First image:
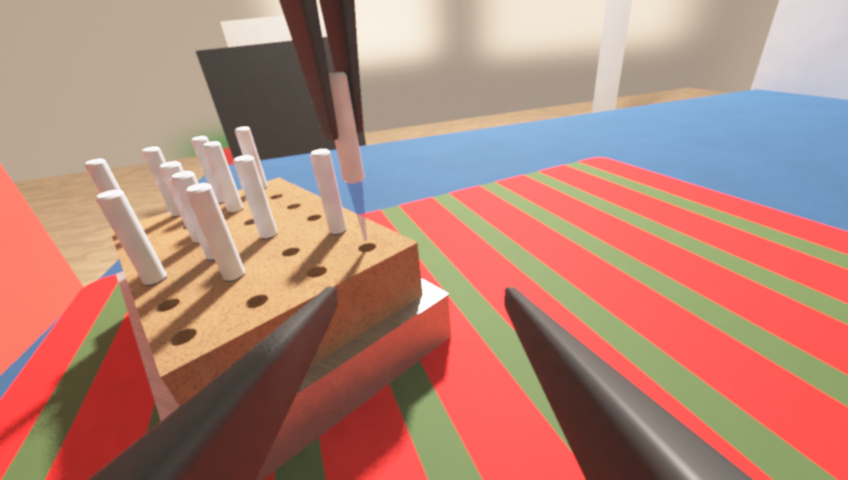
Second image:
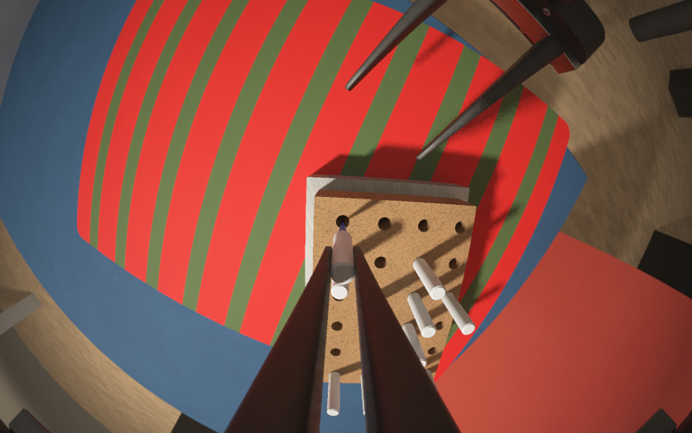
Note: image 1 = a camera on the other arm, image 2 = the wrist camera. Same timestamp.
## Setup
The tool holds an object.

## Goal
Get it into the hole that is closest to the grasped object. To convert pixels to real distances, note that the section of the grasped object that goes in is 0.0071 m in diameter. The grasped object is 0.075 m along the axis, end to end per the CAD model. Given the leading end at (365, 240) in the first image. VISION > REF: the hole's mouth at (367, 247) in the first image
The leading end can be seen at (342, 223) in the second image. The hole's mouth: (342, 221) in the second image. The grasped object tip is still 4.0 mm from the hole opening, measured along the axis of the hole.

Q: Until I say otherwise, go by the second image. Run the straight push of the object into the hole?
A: Yes. It's lined up and straight, so guide it straight in.
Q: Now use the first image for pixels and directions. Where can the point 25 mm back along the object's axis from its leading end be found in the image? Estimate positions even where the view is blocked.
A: (356, 192)
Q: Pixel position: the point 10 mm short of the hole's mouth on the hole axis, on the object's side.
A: (363, 229)
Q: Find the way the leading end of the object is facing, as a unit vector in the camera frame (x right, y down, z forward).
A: [0.10, 0.86, 0.50]
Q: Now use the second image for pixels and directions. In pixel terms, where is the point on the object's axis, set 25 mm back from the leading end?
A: (342, 235)
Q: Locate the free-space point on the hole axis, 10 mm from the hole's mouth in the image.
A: (342, 225)
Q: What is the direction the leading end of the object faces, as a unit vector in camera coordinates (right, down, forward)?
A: [0.00, -0.23, 0.97]
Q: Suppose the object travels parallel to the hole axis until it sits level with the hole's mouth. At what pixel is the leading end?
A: (342, 222)
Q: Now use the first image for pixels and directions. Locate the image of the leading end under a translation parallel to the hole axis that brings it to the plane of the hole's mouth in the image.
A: (367, 247)
